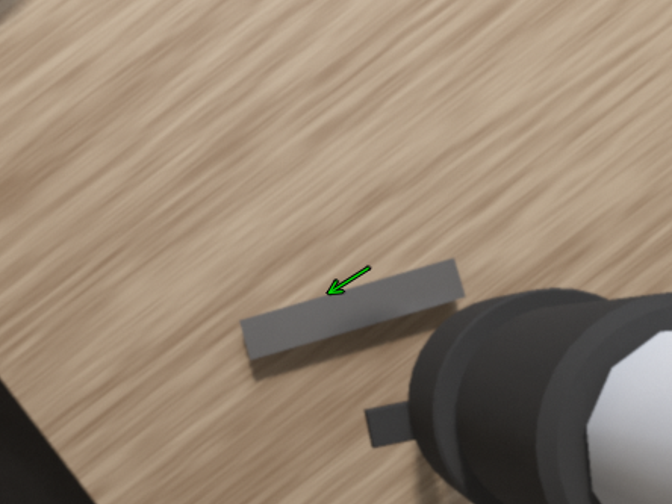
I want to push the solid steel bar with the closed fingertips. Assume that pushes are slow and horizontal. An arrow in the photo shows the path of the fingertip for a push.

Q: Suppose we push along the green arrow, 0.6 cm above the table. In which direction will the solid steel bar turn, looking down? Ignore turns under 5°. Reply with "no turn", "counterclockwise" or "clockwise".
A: no turn
